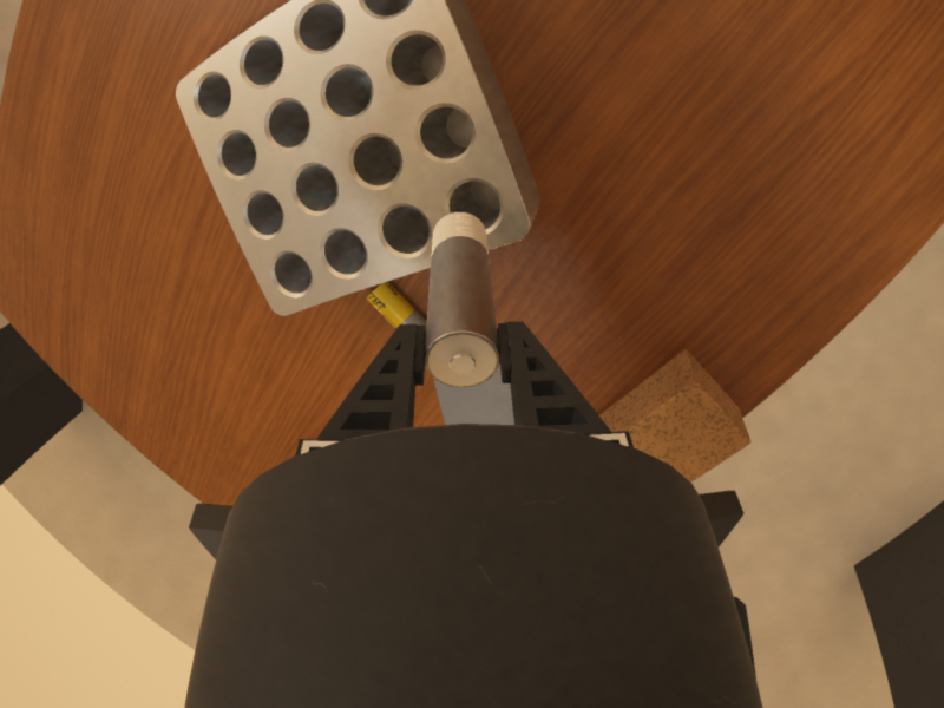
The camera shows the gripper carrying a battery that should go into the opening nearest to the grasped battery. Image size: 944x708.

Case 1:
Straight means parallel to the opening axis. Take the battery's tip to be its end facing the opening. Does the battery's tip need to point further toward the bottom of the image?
Yes
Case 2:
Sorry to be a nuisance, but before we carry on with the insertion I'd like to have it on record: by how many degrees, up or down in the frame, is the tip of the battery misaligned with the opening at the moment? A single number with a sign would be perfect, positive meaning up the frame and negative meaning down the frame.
+11°
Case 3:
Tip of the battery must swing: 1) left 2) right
2
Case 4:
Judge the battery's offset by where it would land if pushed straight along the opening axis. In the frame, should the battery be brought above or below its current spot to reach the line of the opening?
Above
